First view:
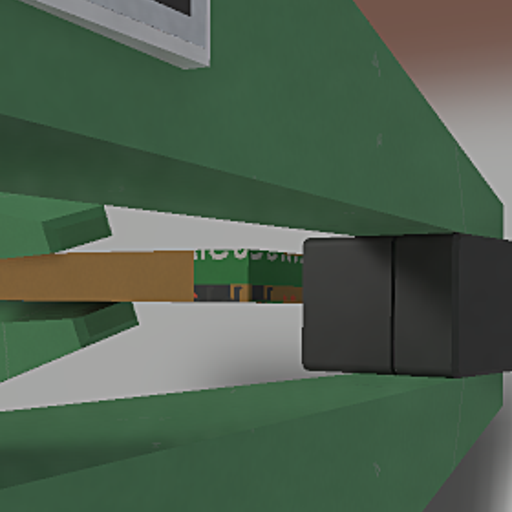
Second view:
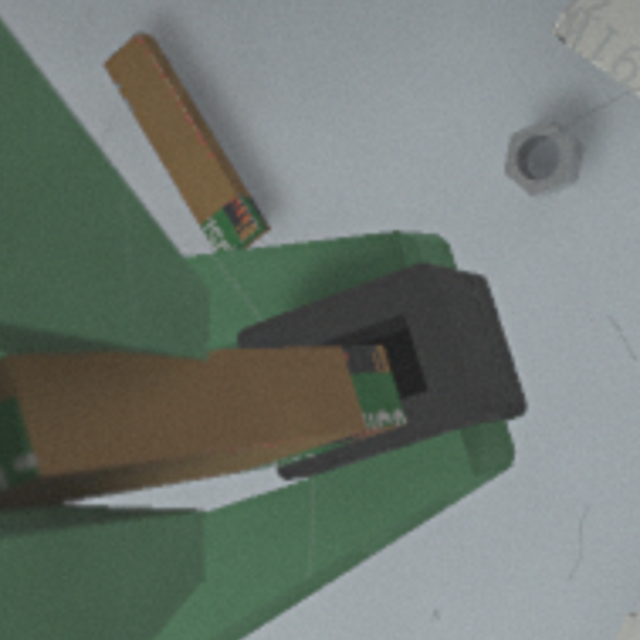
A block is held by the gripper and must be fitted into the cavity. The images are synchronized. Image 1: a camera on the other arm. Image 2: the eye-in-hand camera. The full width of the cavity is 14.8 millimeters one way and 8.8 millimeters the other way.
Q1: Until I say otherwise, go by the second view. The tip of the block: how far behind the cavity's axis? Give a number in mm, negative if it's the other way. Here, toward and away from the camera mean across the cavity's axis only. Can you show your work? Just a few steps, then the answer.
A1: The second view: tip at (333, 406), cavity at (353, 373)
The first view: tip at (279, 277), cavity at (356, 304)
Let g be the gap along the axis, d the offset away from the second view's camera, and s the offset downward in the second view
s ≈ 3.4 mm
In the second view it looks 2.1 mm out along the axis: 0.32 g + 0.95 d - 0.03 s = 2.1
In the first view it looks 12.0 mm out along the axis: 0.8 g + 0.57 d + 0.17 s = 12.0
Solving: g = 16.6 mm, d = -3.3 mm
Answer: -3.3
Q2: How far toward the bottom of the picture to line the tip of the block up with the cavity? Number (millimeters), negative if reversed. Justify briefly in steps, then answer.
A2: Tip at (333, 406), cavity at (353, 373)
Gap along the axis ≈ 16.5 mm
Pushed straight in, it lands at (383, 403)
Its miss has a component of 31.1 px toward the bottom of the picture
Scale that way ≈ 9.14 px/mm
Offset = 31.1 / 9.14 = 3.4 mm
Answer: -3.4
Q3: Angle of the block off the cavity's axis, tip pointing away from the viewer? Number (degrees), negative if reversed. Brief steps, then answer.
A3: If it were straight, the block would be seen about 19° from end-on
It's seen about 23° from end-on
Its back end leans 23 - 19 = 4° away from the viewer, so its tip points toward the viewer
Answer: -4
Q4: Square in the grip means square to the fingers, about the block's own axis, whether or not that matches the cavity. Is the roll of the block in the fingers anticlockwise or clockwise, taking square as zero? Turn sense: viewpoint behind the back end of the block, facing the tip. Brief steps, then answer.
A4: Across its tip, its midline runs from (321, 368) to (345, 444)
Square in the fingers, that would run from (332, 366) to (333, 446)
So it's rolled about 19° anticlockwise
Answer: anticlockwise
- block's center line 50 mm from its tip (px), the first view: (53, 278)
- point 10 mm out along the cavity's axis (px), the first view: (302, 304)
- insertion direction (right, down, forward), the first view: [0.87, 0.01, -0.49]
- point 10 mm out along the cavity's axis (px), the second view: (323, 373)
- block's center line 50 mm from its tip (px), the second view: (68, 434)
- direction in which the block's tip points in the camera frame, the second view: [0.48, -0.06, 0.88]
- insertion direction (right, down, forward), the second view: [0.42, -0.04, 0.91]
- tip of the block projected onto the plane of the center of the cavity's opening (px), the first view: (364, 276)
